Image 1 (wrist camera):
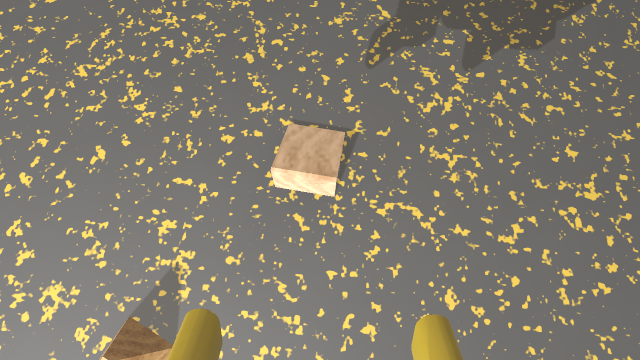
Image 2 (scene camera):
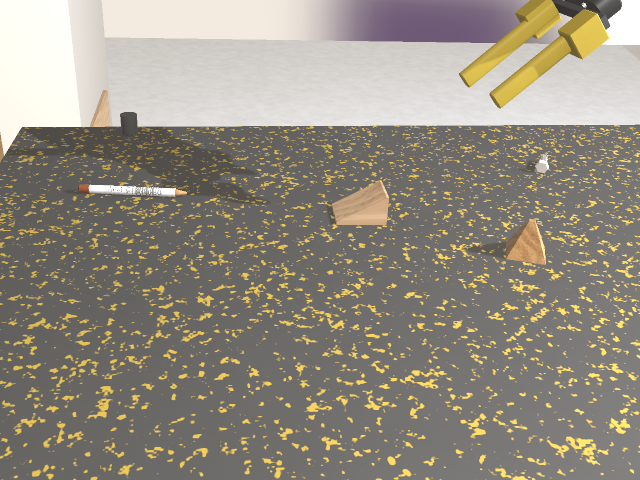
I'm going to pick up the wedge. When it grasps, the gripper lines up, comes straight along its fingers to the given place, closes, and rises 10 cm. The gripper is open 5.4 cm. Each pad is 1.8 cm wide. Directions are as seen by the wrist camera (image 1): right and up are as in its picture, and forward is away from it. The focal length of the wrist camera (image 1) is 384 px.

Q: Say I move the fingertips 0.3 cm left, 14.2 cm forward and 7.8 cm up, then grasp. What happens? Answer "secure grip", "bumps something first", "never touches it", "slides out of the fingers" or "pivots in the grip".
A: slides out of the fingers

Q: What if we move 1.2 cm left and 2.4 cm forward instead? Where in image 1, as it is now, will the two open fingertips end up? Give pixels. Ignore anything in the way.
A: (203, 302) and (359, 306)
